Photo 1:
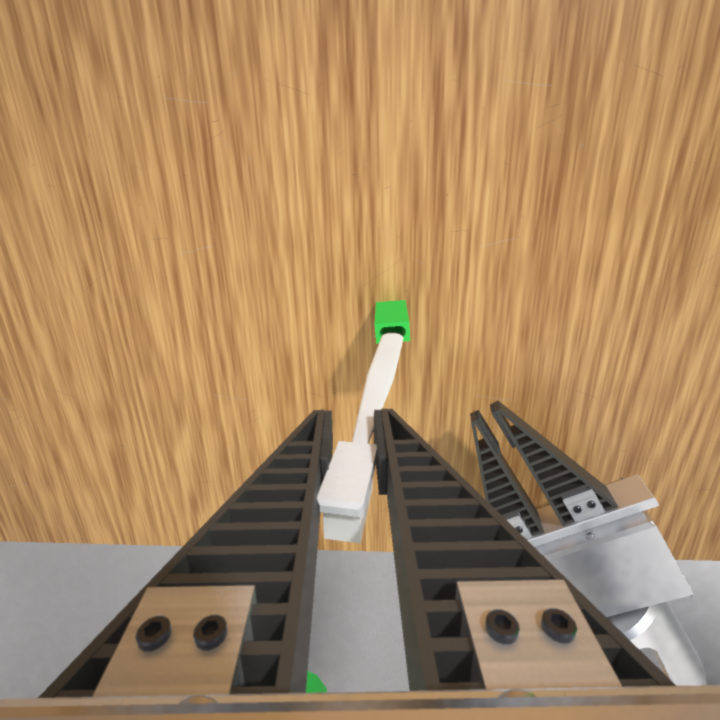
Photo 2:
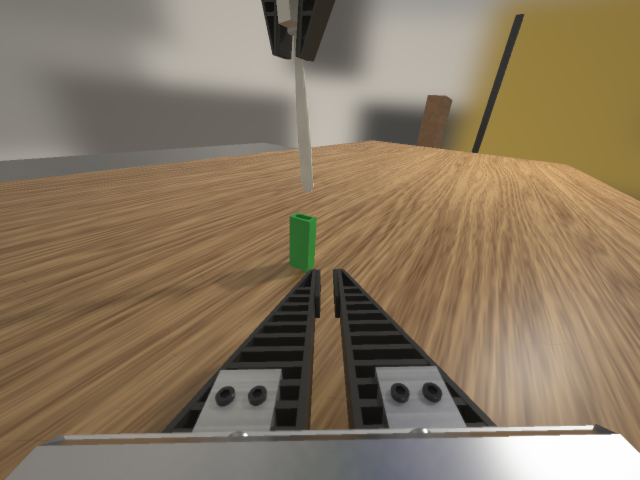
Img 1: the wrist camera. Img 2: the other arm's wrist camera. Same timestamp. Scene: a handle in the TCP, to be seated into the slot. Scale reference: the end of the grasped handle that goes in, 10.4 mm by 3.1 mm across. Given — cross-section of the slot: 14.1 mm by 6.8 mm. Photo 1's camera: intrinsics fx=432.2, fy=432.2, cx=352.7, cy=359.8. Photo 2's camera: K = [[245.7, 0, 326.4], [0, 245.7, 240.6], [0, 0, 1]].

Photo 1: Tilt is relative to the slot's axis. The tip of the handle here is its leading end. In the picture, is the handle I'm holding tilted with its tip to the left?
No
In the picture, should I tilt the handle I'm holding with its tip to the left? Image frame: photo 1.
Yes
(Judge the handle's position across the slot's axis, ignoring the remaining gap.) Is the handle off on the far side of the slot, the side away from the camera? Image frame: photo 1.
No
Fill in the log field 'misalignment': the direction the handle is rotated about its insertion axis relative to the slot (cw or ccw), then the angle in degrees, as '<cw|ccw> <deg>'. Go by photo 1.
cw 5
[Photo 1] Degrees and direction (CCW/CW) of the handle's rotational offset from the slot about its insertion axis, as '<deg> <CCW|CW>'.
5 CW
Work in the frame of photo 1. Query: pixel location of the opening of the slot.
(392, 332)
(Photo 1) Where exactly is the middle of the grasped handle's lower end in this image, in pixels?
(393, 335)
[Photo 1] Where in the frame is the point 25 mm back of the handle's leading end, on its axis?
(387, 354)
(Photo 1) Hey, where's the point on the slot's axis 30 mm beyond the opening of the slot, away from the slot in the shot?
(393, 352)
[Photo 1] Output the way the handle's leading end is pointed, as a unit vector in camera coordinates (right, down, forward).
[0.18, -0.38, 0.91]
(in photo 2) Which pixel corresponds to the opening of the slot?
(303, 216)
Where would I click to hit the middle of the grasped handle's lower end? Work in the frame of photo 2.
(307, 191)
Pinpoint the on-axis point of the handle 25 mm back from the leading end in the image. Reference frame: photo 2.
(305, 157)
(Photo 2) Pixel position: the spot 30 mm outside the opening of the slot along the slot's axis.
(304, 178)
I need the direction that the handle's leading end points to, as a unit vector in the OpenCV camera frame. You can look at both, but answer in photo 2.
[0.04, 0.91, 0.41]
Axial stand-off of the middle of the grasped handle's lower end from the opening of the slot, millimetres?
19 mm
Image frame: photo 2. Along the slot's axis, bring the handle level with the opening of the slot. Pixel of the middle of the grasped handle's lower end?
(306, 215)
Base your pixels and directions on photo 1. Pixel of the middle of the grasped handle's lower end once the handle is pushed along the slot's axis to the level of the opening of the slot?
(392, 323)
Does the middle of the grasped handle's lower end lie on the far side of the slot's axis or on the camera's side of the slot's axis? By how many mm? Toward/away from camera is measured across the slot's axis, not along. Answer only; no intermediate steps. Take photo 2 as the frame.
4 mm to the far side
